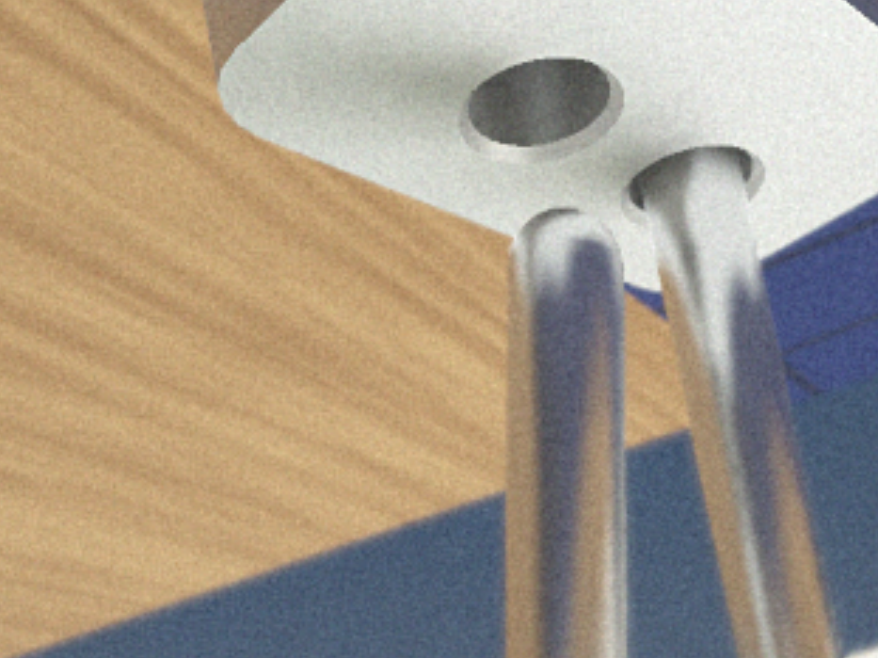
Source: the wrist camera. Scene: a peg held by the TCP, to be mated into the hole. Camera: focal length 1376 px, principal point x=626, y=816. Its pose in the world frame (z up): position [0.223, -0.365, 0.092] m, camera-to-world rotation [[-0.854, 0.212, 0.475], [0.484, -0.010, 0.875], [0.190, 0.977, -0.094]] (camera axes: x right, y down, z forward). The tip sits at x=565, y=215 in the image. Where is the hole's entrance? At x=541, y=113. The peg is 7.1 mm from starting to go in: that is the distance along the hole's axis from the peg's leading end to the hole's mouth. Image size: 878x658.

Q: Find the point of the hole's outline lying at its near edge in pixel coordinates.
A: x=532, y=68
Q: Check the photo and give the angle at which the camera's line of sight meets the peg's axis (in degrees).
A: 61.2 degrees
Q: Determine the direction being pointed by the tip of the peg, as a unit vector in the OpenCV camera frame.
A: [-0.01, -1.00, 0.09]
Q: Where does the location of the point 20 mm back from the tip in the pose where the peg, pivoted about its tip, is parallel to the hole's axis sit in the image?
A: x=628, y=535
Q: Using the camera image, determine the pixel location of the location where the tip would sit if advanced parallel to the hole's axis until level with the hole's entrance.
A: x=543, y=105
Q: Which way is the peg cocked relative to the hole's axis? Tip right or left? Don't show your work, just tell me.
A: right
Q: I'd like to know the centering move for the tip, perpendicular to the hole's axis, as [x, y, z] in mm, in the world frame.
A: [0.5, 0.6, 0.0]
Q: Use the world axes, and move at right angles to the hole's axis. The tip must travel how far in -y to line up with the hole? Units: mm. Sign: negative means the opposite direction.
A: -0.6
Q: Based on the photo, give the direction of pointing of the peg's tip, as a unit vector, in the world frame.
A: [-0.16, 0.09, -0.98]
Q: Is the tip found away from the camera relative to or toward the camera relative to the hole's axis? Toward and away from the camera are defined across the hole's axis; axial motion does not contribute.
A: toward
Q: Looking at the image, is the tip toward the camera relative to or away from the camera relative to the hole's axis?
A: toward
